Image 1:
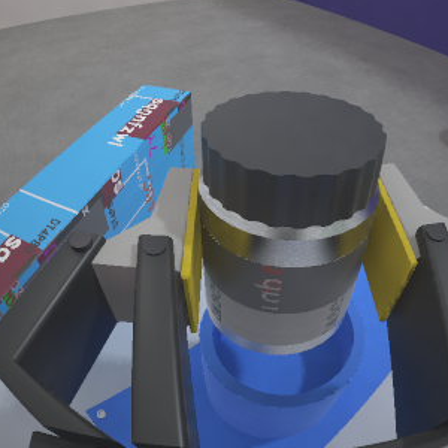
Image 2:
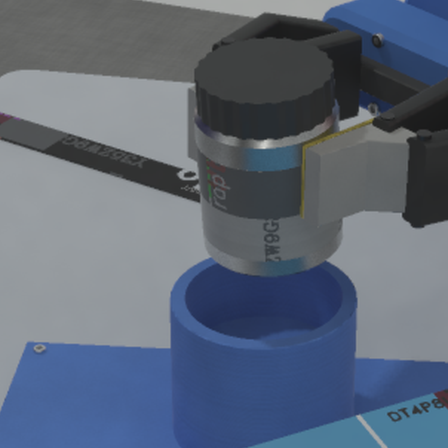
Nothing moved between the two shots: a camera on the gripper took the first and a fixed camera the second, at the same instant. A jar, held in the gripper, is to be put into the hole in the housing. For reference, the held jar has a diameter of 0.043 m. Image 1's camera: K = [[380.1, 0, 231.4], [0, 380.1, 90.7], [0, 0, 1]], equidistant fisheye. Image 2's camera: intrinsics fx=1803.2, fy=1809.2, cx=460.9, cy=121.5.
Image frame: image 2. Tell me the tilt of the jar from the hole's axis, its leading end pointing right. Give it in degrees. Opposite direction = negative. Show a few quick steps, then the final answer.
Leading end at [274, 241]
50 mm back along its center line: [265, 100]
If it were straight, that would be at [275, 96]
The difference has a component of 9.5 px left
At about 3.39 px/mm, that's 9.5 / 3.39 = 2.8 mm
Its back end leans asin(2.8 / 50) = 3° that way, so its leading end points right
Answer: 3
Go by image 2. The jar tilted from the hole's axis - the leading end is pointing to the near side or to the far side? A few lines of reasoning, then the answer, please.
If it were straight, the jar would be seen about 59° from end-on
It's seen about 56° from end-on
Its back end leans 59 - 56 = 3° to the near side, so its leading end points to the far side
Answer: far side
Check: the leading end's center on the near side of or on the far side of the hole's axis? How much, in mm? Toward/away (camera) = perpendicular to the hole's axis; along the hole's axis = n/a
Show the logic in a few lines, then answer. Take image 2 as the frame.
Image 2: leading end at [274, 241], hole at [264, 295]
Image 1: leading end at [276, 299], hole at [284, 331]
Let g be the gap along the axis, d the offset away from image 2's camera, and s the offset to the right in image 2
s ≈ 3.0 mm
In image 2 it looks 16.7 mm out along the axis: 0.84 g + 0.54 d = 16.7
In image 1 it looks -4.3 mm across the axis (right is positive): 0.89 d - 0.46 s = -4.3
Solving: g = 22.0 mm, d = -3.3 mm
Answer: 3.3 mm to the near side
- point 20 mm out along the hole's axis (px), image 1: [290, 302]
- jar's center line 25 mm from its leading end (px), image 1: [283, 243]
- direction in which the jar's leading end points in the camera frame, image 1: [0.00, 0.93, 0.36]
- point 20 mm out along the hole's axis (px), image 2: [264, 241]
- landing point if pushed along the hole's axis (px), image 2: [273, 301]
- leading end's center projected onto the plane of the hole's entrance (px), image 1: [271, 331]
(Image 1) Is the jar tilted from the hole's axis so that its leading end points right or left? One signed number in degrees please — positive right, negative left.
1
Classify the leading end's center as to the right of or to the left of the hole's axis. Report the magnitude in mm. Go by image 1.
4.3 mm left
